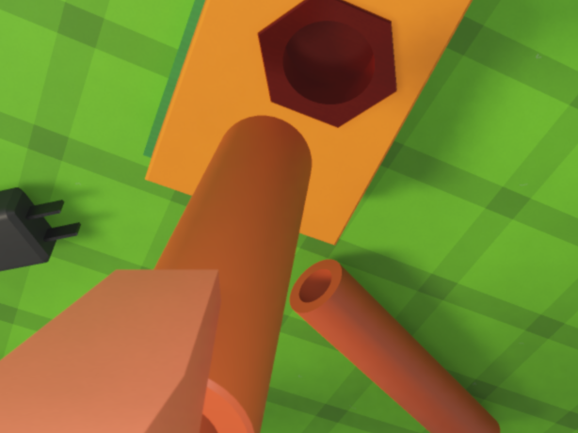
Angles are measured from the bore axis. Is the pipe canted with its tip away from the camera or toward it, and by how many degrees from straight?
Tip away from the camera, 16.4°

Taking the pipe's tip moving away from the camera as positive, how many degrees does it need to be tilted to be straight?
-16.4°

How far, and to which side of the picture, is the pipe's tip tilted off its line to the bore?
2.8° to the right

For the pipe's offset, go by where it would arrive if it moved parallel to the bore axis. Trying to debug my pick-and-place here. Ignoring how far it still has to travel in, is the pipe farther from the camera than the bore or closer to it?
Farther

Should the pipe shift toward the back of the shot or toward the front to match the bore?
Toward the front

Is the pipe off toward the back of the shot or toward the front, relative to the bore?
Toward the back

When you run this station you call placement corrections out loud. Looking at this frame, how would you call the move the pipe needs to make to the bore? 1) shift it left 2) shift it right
2

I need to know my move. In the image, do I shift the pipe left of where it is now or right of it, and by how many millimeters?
Right of it, 15.8 mm
